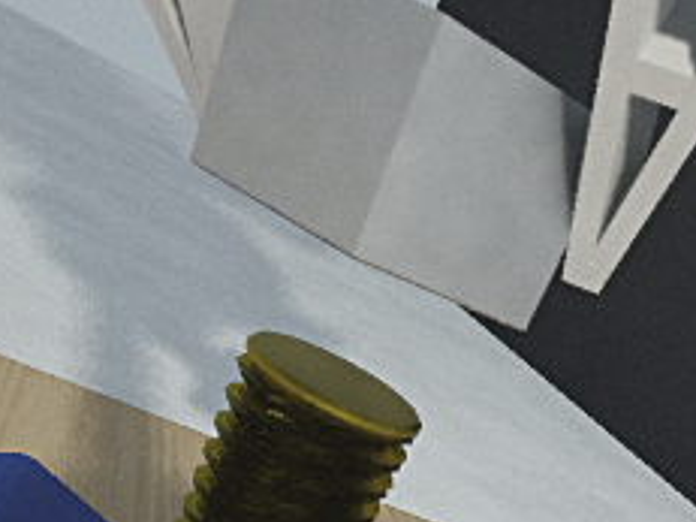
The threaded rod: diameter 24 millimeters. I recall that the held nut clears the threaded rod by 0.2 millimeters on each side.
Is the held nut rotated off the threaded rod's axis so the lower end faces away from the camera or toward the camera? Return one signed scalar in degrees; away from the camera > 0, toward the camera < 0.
0
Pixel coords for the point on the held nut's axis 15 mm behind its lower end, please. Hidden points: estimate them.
(426, 102)
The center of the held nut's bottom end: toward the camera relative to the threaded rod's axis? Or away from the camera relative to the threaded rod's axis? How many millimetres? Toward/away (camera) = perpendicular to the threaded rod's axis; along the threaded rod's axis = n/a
4.0 mm away
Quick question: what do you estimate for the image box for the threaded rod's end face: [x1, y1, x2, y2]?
[254, 331, 418, 424]
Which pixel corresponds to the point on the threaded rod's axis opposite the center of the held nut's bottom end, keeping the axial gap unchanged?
(392, 259)
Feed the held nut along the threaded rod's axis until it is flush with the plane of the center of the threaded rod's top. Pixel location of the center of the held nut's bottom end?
(321, 359)
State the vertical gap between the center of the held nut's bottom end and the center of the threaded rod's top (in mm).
14.4
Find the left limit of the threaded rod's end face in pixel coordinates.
(255, 333)
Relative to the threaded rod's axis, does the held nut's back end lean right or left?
Left
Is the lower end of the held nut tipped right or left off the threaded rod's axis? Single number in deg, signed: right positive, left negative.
+2
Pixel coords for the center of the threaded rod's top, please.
(339, 377)
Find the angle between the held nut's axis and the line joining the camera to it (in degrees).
85
